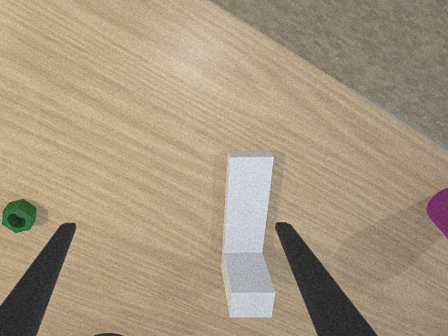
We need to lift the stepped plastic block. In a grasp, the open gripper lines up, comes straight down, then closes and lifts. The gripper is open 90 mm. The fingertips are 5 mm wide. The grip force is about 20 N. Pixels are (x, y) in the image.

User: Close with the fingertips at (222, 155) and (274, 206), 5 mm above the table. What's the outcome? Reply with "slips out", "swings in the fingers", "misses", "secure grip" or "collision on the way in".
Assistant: swings in the fingers
